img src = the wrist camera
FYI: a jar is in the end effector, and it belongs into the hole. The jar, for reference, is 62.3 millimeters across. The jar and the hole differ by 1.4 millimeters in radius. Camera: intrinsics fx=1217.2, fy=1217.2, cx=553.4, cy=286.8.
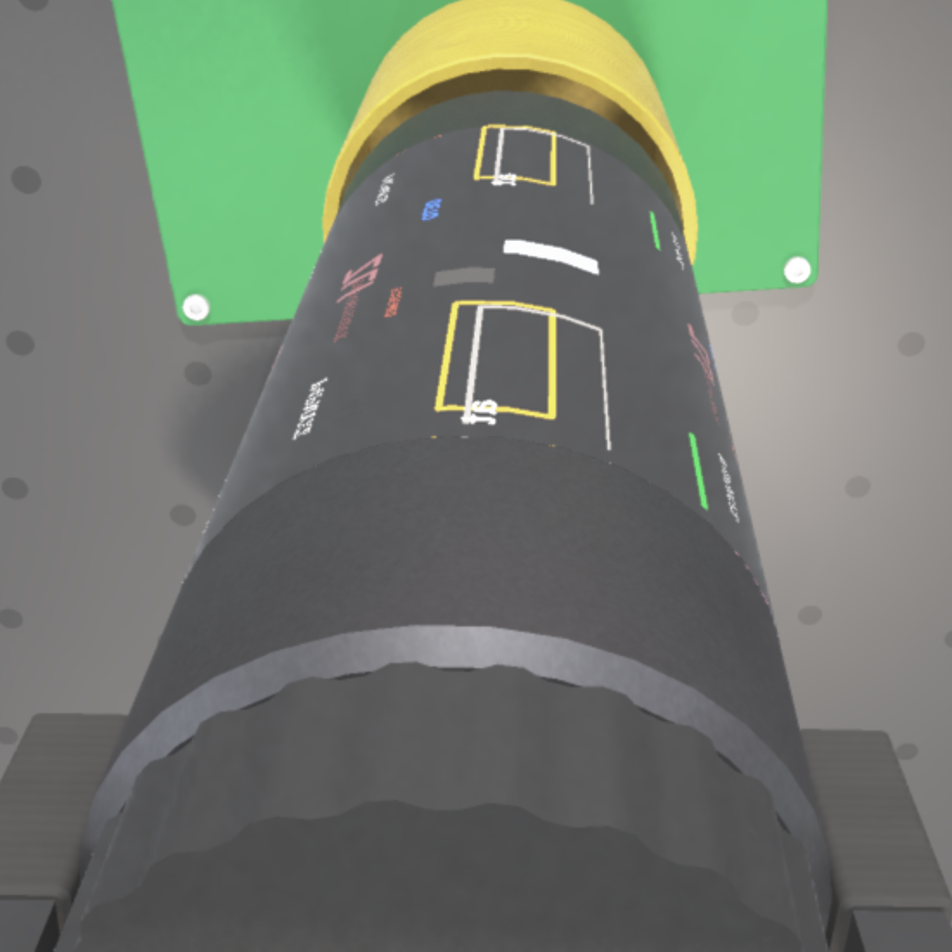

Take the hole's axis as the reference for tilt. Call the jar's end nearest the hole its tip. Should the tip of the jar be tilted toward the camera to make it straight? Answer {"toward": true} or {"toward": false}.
{"toward": false}

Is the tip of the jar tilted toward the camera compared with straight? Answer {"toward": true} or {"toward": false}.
{"toward": true}

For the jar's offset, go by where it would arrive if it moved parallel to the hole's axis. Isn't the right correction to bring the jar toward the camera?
No
